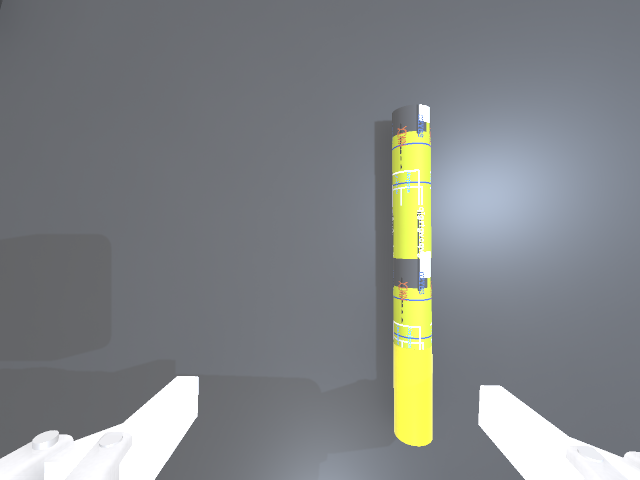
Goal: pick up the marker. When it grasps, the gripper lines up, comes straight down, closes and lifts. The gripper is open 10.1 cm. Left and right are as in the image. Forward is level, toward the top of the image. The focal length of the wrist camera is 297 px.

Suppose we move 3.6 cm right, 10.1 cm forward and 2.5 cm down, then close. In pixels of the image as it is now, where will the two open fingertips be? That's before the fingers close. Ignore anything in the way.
[302, 136] and [531, 144]

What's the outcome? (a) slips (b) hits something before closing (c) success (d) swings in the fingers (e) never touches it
c
